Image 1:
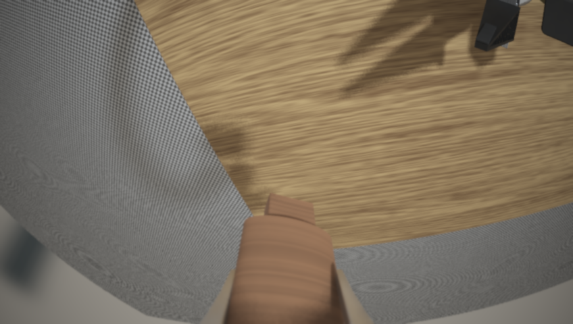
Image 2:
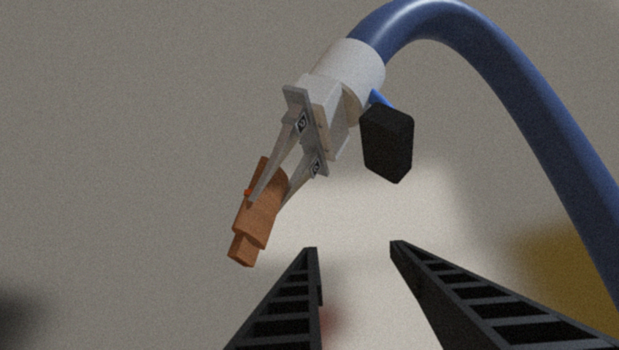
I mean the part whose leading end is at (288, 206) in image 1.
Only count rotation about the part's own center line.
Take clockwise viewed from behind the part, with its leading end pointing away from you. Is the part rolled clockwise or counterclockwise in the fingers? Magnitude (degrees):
clockwise, 17.4°
